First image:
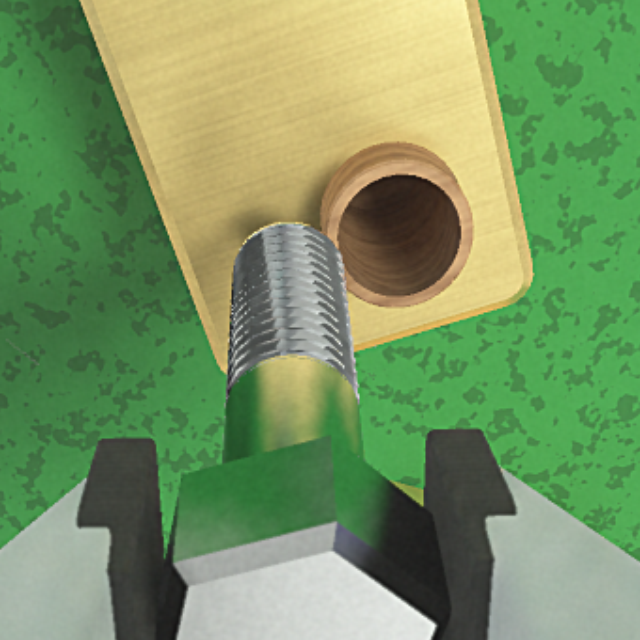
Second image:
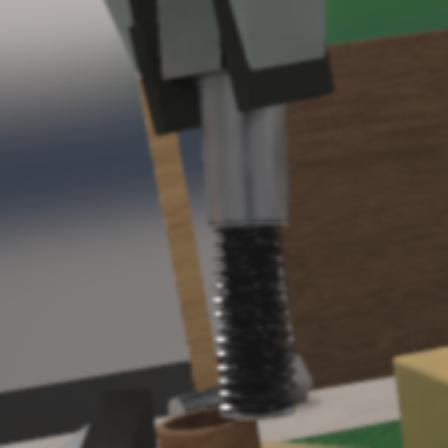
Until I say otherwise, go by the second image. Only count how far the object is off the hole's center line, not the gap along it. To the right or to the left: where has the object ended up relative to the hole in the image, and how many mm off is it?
To the right, 10.7 mm
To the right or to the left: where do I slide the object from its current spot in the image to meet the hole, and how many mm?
To the left, 10.7 mm
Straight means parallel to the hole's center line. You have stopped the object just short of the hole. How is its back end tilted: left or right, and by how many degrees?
Right, 7°
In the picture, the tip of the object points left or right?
left
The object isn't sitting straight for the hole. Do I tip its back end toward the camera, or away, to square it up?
Toward
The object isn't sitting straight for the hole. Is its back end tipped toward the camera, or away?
Away
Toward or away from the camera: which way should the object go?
Away from the camera
